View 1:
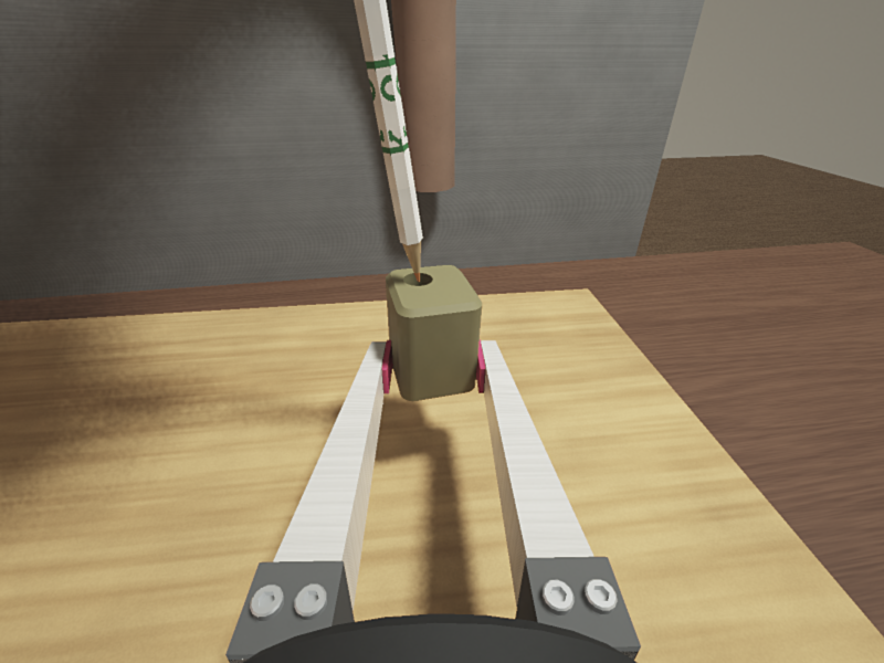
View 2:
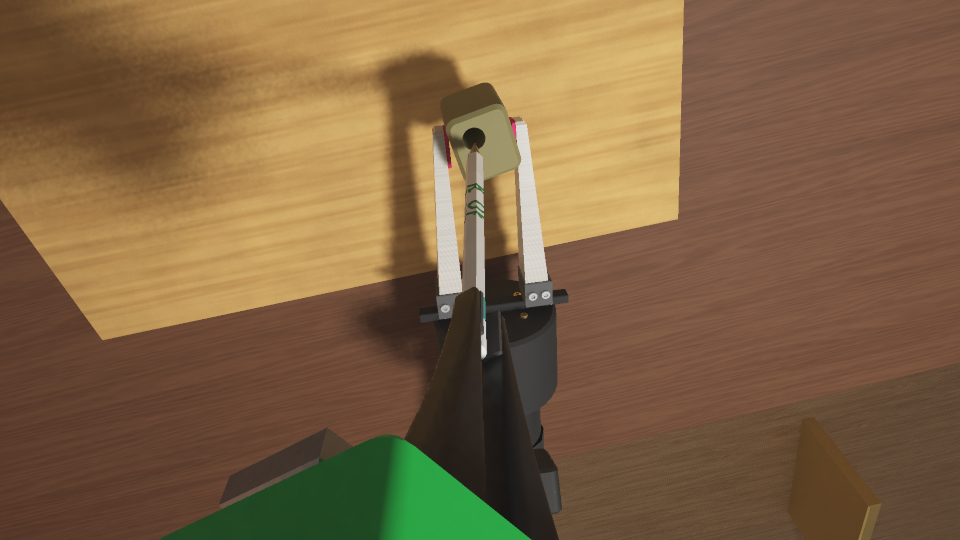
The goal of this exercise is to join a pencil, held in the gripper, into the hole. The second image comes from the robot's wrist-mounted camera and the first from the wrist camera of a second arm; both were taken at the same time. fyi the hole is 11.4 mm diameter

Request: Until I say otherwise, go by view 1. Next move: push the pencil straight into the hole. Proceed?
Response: No. Swing the pencil's rear end 8.1° right and 3.2° farther from the camera, pivoting on its leading end. Shift the pencil 2 mm farther from the camera. Then guide it straight in.

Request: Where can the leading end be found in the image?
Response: (418, 281)

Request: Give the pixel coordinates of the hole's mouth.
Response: (418, 279)

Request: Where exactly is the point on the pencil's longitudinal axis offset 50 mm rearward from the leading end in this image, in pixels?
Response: (394, 140)

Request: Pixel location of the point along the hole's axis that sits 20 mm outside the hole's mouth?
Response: (417, 228)

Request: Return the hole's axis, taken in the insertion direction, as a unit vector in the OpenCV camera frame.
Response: [-0.02, 0.83, 0.55]

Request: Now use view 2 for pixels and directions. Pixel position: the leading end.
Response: (474, 143)

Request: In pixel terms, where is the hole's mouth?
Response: (473, 138)

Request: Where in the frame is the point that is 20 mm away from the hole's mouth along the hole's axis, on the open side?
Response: (479, 154)

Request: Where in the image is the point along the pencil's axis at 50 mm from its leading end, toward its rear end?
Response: (474, 194)

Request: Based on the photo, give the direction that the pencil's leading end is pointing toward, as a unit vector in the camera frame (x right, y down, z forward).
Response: [-0.01, -0.61, 0.79]

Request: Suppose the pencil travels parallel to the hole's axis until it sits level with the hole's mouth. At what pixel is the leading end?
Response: (474, 143)

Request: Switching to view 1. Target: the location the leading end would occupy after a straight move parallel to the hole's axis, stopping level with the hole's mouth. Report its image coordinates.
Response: (418, 282)
